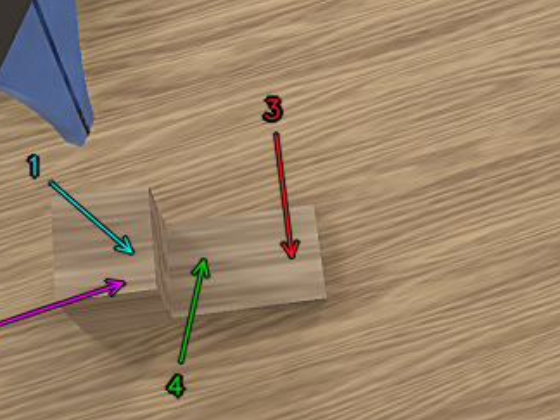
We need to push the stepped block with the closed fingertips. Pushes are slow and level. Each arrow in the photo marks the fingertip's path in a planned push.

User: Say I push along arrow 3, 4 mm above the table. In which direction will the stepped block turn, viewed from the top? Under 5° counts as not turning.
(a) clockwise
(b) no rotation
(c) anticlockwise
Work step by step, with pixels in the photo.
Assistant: The push goes from [276, 134] to [291, 256].
In the photo, it goes mostly down.
The center of mass is at [144, 262]. Projected to the push's height, it's at [151, 275].
The push's line passes right of the center of mass.
Pushing down, right of the center of mass, turns it clockwise.
Answer: a
